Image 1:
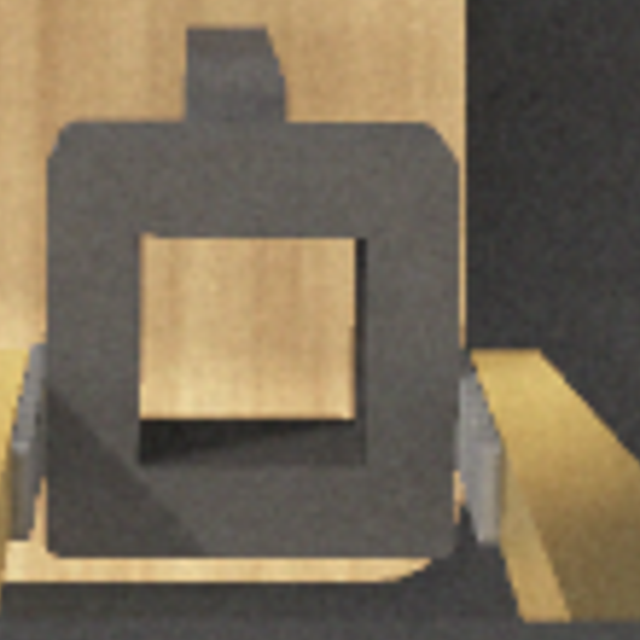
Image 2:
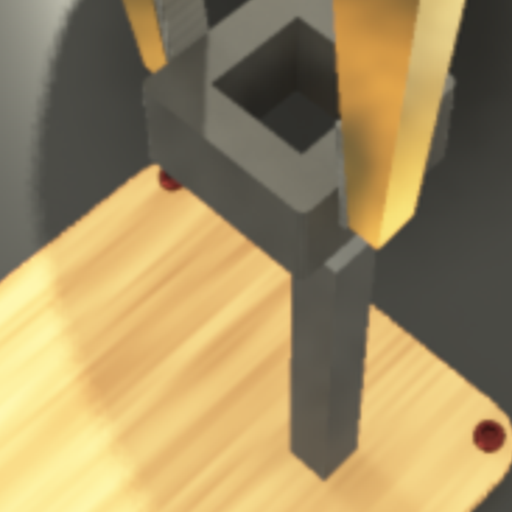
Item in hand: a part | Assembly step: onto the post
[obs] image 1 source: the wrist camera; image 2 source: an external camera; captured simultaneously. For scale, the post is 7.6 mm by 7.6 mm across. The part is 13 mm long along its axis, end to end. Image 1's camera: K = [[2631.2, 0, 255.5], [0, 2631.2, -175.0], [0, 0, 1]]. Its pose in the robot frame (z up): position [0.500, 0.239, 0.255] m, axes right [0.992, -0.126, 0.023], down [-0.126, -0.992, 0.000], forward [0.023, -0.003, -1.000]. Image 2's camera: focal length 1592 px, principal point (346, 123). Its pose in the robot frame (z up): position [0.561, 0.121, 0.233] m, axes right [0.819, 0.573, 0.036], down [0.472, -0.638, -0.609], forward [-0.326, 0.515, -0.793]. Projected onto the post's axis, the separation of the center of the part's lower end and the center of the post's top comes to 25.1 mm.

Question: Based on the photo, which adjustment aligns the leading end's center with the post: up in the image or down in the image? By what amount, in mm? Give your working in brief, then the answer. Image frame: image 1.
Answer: Leading end at (247, 311), post at (236, 143)
Gap along the axis ≈ 25.1 mm
Pushed straight on, it lands at (240, 247)
Its miss has a component of 103.3 px down in the image
Scale that way ≈ 13.76 px/mm
Offset = 103.3 / 13.76 = 7.5 mm
=> up, 7.5 mm
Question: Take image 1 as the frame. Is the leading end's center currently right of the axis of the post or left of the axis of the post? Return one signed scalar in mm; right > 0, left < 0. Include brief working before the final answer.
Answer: Leading end at (247, 311), post at (236, 143)
Gap along the axis ≈ 25.1 mm
Pushed straight on, it lands at (240, 247)
Its miss has a component of 4.5 px right
Scale that way ≈ 13.76 px/mm
Offset = 4.5 / 13.76 = 0.3 mm
=> 0.3
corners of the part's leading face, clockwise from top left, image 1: (58, 119), (439, 121), (436, 502), (55, 501)
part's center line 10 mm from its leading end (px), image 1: (251, 342)
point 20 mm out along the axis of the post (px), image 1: (241, 181)
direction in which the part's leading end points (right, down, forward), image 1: [-0.02, 0.00, 1.00]
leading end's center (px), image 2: (298, 155)
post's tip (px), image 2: (334, 237)
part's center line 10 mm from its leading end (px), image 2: (299, 100)
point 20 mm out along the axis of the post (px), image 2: (339, 142)
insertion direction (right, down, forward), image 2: [-0.04, 0.61, 0.79]
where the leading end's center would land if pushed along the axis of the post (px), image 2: (295, 275)
